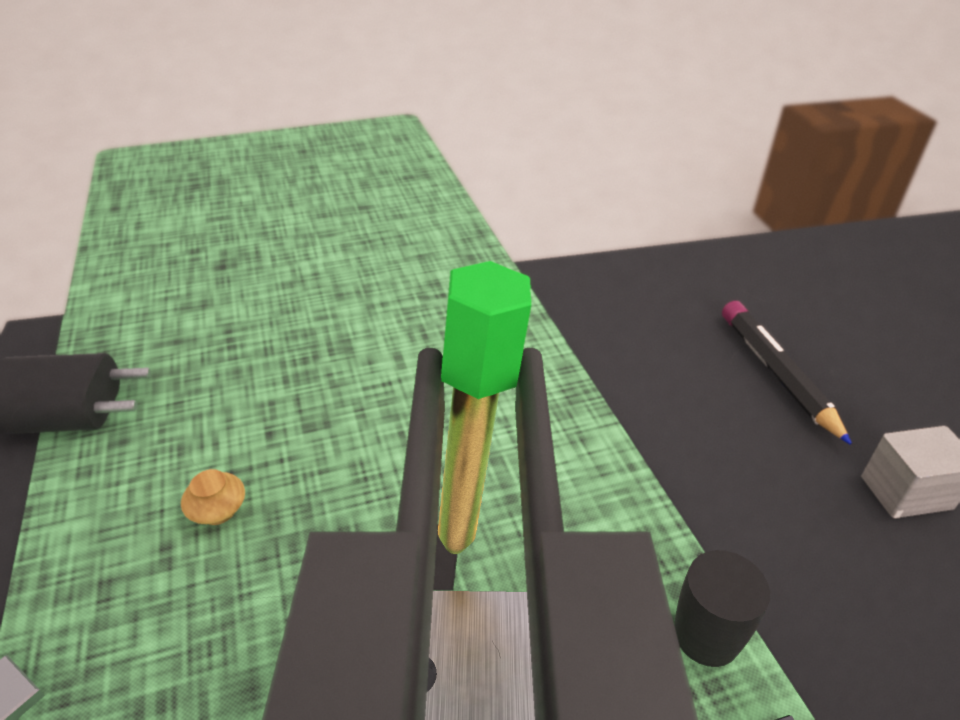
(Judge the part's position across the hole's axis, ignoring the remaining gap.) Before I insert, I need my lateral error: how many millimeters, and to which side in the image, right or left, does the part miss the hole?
12.1 mm, right

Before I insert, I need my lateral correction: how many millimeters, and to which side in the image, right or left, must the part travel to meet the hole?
12.1 mm, left

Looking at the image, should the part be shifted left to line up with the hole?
Yes

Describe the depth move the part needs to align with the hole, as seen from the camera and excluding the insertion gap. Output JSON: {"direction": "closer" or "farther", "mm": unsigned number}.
{"direction": "closer", "mm": 29.1}

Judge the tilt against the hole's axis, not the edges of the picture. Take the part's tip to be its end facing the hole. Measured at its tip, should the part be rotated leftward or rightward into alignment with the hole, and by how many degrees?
Rightward, 5°
